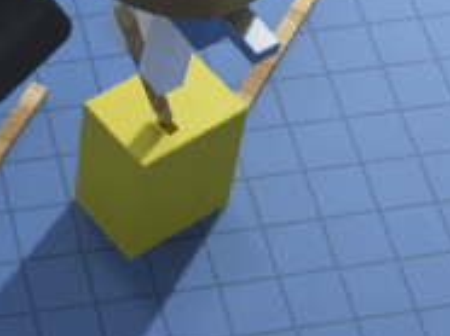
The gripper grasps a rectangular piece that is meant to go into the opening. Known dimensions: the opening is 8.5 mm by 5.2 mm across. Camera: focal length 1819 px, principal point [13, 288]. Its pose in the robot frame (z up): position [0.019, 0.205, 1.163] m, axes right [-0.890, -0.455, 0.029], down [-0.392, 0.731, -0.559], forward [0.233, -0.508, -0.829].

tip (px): [163, 113]
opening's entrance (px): [167, 125]
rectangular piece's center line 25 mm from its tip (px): [152, 86]
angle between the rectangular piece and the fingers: 23°
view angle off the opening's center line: 40°
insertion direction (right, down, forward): [-0.03, 0.56, 0.83]
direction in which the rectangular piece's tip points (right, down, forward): [0.23, 0.30, 0.93]
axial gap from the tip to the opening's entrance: 3.6 mm
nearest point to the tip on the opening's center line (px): [168, 119]
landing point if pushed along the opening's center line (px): [162, 119]
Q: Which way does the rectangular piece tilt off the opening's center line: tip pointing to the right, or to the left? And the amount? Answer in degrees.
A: right, 12°
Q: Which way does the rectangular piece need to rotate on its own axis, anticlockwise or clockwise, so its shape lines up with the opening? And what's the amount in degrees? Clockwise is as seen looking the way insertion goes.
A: Can't tell exactly from this view: probably between 26° clockwise and 9° anticlockwise. A closer look or another angle would help.
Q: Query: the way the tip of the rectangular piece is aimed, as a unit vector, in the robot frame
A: [-0.11, -0.35, -0.93]
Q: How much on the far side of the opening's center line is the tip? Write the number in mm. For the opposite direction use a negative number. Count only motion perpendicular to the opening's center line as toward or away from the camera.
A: 2.3
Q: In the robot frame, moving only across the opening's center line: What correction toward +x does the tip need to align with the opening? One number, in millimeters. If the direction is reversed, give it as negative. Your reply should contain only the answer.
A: -2.9
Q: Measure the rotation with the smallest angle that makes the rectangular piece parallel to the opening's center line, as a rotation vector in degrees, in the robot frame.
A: [21, -6, 0]
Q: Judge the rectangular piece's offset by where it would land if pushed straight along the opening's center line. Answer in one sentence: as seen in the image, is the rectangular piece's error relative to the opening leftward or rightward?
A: Its error is leftward.
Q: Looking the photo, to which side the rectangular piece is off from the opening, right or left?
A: Left
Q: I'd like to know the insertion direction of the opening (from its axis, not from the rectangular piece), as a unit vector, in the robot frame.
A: [0.00, 0.00, -1.00]
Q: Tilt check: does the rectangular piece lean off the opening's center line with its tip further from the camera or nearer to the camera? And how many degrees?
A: further, 18°
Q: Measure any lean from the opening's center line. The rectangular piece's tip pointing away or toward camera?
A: away
